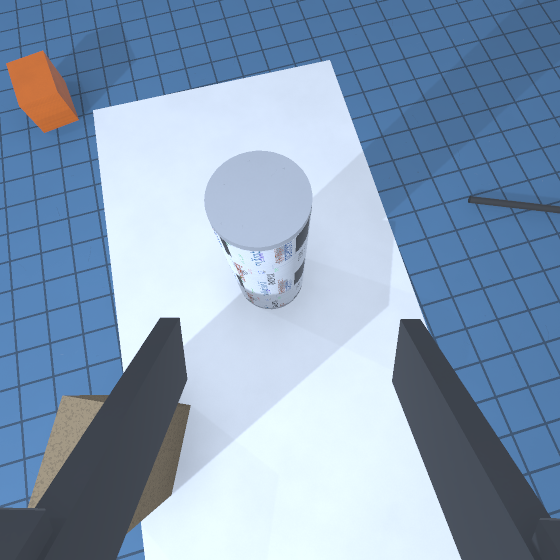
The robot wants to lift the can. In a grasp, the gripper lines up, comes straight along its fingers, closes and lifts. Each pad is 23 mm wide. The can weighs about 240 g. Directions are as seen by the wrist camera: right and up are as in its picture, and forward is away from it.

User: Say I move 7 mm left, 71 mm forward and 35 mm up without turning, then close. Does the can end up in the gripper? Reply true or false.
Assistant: false

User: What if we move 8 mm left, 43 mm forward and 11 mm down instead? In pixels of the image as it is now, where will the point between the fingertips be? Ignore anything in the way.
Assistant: (267, 356)

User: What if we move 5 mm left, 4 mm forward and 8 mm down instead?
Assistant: (272, 370)
